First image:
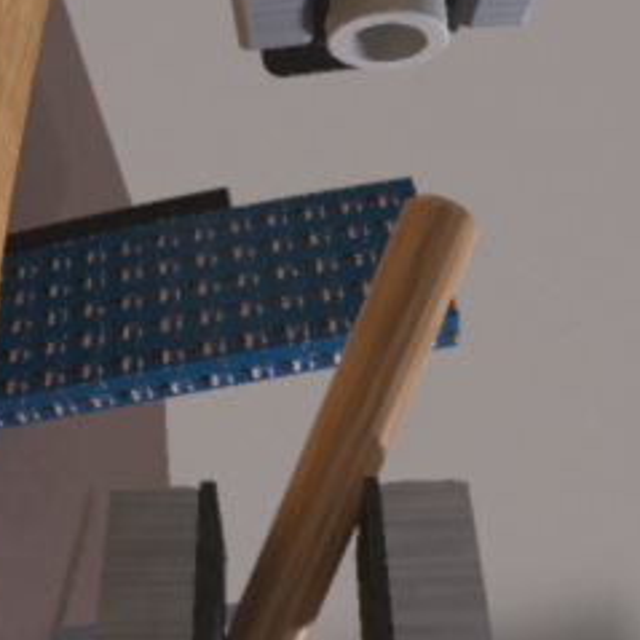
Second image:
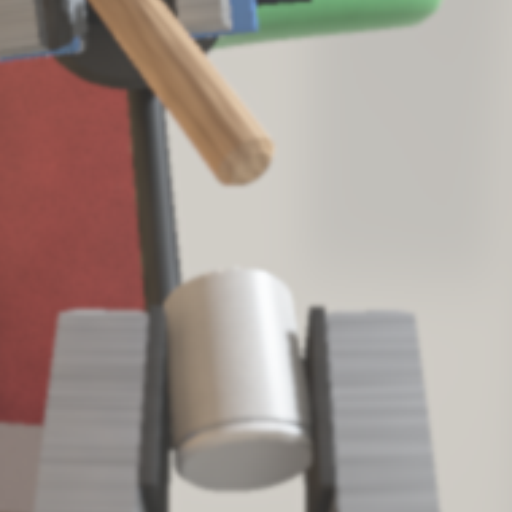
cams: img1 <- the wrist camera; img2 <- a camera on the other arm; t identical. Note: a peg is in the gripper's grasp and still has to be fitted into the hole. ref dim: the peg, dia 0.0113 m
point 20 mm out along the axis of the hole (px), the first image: (396,161)
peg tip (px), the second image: (251,169)
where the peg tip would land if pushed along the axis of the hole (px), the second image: (272,303)
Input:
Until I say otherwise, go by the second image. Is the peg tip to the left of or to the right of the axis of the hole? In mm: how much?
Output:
right, 6.7 mm
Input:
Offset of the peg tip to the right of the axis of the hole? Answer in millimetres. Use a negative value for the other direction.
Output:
6.7
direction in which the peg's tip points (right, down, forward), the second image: [0.51, 0.74, -0.45]
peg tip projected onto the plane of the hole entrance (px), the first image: (431,42)
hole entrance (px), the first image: (387,43)
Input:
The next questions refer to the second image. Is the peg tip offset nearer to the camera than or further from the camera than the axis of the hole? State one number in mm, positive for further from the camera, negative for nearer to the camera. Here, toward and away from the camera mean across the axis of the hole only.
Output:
0.8
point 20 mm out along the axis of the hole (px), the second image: (215,203)
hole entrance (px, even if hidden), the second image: (227,306)
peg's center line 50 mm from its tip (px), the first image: (313,527)
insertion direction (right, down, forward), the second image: [0.10, 0.78, -0.62]
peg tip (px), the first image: (446,205)
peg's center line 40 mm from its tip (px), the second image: (143,26)
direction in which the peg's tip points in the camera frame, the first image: [0.38, -0.92, -0.05]
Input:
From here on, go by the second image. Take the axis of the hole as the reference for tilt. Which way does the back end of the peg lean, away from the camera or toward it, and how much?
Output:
Toward the camera, 9 degrees.
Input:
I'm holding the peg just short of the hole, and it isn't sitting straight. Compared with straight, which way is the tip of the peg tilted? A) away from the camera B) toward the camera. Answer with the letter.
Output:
A
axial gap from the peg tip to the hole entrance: 27.1 mm
